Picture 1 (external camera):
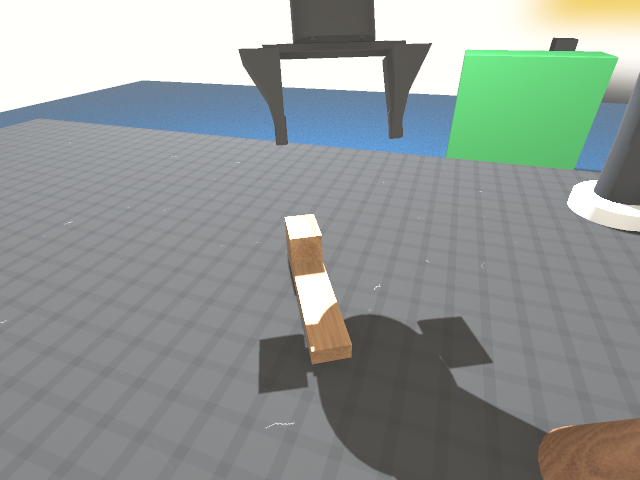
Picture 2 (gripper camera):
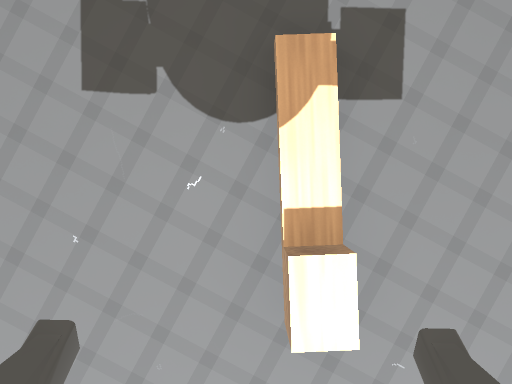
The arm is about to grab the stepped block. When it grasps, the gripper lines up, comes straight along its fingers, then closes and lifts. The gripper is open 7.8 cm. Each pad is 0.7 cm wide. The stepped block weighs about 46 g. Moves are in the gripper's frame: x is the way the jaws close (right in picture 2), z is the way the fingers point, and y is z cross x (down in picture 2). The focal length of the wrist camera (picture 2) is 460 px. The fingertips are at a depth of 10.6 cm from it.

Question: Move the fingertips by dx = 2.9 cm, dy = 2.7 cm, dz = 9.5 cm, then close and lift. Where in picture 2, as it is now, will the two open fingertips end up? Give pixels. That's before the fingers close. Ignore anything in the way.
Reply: [226, 228] and [402, 232]

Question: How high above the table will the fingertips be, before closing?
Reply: 2.0 cm

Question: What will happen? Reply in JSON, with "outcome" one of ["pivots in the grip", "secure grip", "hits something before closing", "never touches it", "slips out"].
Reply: {"outcome": "secure grip"}
